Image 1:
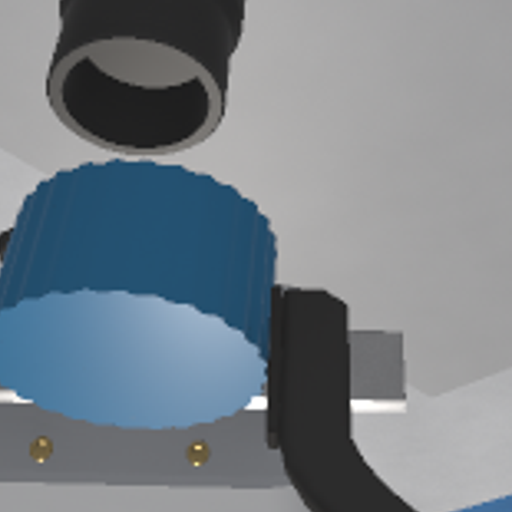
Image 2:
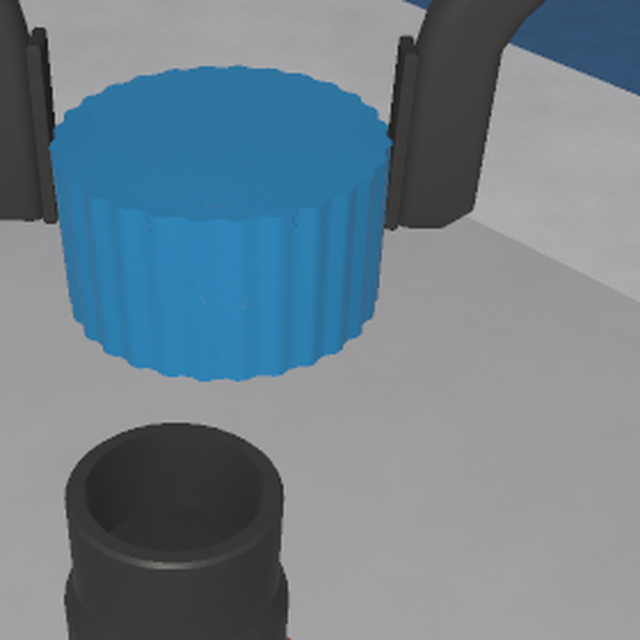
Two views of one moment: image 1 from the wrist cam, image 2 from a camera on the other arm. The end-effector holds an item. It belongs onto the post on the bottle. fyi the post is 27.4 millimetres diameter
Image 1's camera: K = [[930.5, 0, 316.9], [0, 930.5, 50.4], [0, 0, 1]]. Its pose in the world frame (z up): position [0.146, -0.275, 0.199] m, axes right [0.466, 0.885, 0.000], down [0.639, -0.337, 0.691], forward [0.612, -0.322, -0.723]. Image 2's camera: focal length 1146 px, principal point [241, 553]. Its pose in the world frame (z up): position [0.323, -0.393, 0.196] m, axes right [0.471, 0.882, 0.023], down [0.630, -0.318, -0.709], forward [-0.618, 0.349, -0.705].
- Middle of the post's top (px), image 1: [136, 100]
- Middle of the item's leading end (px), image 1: [148, 241]
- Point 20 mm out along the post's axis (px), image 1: [115, 206]
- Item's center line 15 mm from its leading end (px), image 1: [128, 347]
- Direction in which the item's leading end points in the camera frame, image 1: [0.03, -0.70, 0.72]
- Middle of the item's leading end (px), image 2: [223, 288]
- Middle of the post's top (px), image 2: [174, 488]
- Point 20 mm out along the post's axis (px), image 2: [171, 355]
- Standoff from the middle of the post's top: 27.2 mm
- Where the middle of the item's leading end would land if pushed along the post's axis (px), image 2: [221, 476]
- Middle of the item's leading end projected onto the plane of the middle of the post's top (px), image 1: [172, 90]
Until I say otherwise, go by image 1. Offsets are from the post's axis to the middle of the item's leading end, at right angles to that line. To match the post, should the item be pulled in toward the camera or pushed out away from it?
Pushed out
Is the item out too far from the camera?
No
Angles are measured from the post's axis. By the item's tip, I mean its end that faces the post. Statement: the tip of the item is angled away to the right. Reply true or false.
true
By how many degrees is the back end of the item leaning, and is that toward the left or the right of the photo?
2°, toward the left.
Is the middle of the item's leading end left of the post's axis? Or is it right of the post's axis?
Right
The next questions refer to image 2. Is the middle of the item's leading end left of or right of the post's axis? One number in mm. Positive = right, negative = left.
5.8
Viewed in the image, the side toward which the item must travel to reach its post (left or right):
Left
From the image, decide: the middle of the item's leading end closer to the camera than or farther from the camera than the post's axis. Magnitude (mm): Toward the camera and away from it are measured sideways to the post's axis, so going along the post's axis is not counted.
Farther, 2.2 mm
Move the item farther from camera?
No
